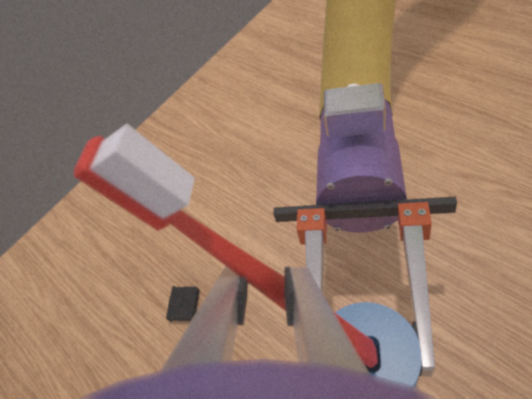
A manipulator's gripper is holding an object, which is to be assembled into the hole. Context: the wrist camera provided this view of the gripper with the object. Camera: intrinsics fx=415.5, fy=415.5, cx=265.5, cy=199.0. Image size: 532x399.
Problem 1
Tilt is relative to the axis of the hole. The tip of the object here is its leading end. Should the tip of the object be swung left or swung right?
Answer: It should be swung left.
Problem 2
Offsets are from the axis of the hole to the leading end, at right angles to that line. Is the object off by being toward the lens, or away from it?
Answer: Toward the lens, 2 mm.
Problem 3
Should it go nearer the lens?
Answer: No
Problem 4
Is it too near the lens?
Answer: Yes
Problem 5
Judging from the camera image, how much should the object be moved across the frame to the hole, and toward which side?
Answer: 1 mm toward the left
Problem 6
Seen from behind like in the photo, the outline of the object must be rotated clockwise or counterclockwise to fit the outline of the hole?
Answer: clockwise
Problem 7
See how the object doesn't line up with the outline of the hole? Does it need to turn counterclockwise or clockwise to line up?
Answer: clockwise
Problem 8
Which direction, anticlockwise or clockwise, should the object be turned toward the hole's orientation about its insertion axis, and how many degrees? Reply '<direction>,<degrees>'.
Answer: clockwise,4
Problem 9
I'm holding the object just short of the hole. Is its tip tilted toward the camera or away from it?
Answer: Toward the camera.
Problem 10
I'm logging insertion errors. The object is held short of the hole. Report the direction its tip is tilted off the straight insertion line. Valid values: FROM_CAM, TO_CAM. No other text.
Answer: TO_CAM
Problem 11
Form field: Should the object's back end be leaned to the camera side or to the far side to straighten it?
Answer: The back end should be leaned 3° to the camera side.
